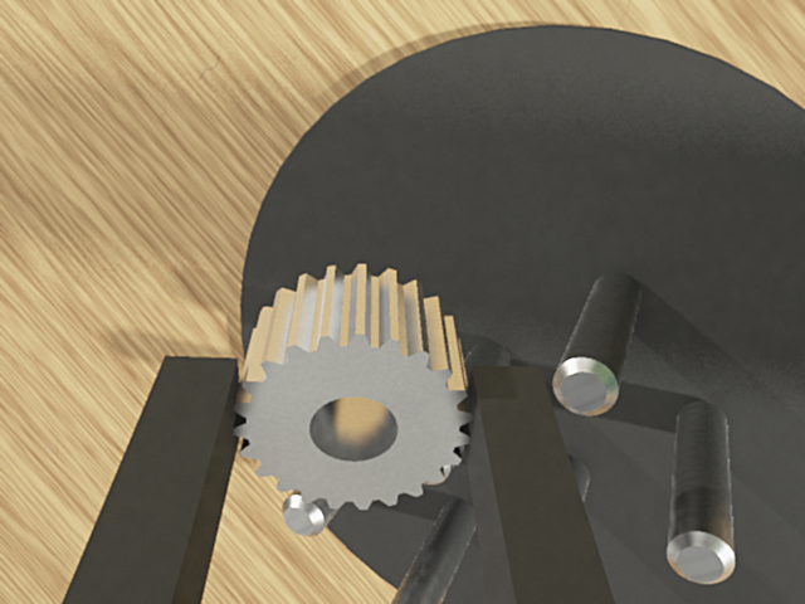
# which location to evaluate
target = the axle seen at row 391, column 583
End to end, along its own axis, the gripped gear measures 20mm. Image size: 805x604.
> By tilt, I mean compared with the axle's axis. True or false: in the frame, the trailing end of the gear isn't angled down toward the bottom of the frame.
False

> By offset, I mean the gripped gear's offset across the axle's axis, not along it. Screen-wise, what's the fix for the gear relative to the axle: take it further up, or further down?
Take it further down on the screen.

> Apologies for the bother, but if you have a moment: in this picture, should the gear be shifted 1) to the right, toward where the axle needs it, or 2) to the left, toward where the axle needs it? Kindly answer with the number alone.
1

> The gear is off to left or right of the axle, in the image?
Left

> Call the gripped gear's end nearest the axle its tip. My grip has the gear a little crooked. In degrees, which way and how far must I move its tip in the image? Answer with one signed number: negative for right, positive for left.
-24°

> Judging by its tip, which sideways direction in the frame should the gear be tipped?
Right
